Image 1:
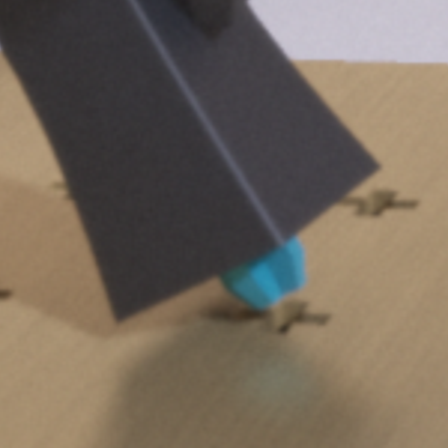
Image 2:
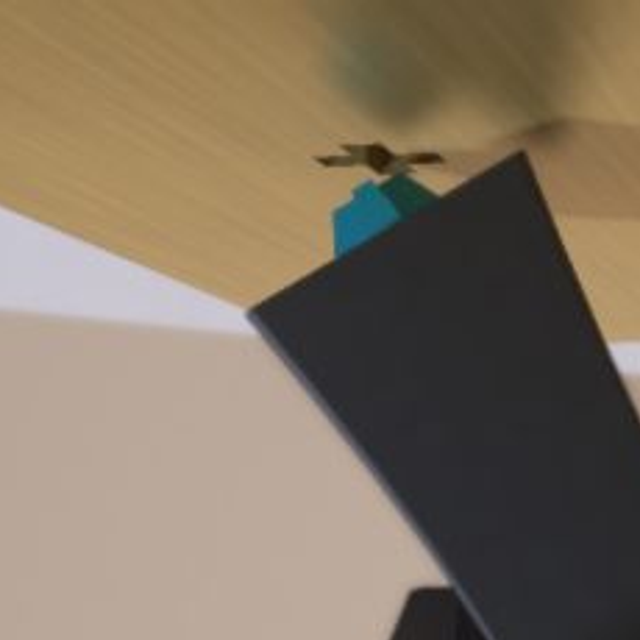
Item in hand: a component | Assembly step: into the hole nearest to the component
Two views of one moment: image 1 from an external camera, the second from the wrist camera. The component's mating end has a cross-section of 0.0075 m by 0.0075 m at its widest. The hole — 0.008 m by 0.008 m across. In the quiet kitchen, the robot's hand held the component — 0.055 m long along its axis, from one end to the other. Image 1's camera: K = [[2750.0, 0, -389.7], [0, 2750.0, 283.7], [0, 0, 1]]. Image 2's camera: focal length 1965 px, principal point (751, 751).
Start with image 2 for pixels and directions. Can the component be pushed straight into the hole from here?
Not yet. Tilt the component's tail end 29 degrees to the left and 7 degrees away from the viewer, pivoting on its tip. Twist it 9 degrees anticlockwise, as seen from its tail end. Move the component 1 mm to the right and 1 mm away from the viewer. Then push it straight in.
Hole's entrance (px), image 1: (283, 316)
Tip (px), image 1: (279, 297)
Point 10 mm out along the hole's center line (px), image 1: (279, 207)
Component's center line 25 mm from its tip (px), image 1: (134, 46)
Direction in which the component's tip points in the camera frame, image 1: [0.50, 0.87, -0.01]
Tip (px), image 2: (368, 194)
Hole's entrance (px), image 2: (380, 160)
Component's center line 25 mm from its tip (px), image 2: (574, 545)
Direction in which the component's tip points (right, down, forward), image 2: [-0.50, -0.86, -0.05]
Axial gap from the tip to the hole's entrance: 2 mm
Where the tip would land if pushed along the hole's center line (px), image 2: (367, 153)
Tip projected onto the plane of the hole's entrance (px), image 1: (280, 323)
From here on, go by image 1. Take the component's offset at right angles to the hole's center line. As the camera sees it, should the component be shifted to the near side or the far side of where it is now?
the far side
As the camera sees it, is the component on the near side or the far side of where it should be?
the near side
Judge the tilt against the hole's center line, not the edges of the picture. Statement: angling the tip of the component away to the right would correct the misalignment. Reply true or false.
false
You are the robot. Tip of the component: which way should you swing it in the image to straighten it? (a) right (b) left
b
